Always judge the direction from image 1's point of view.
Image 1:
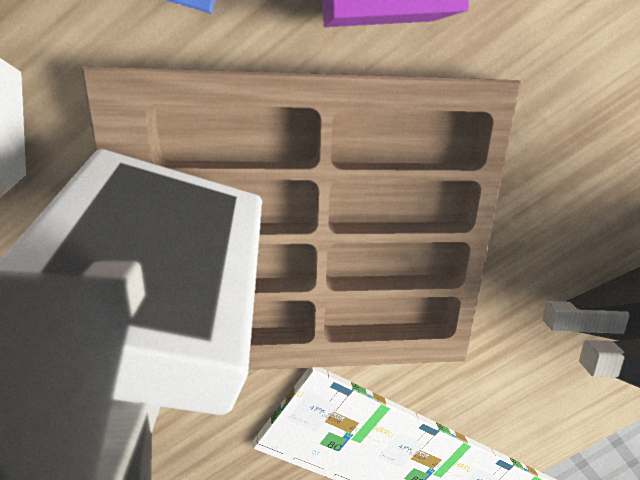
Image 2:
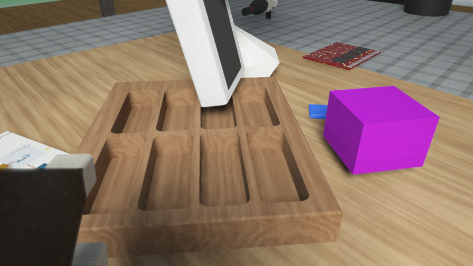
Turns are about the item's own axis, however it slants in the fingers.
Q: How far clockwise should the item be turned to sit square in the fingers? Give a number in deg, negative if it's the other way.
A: -19
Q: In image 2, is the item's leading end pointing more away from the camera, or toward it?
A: away
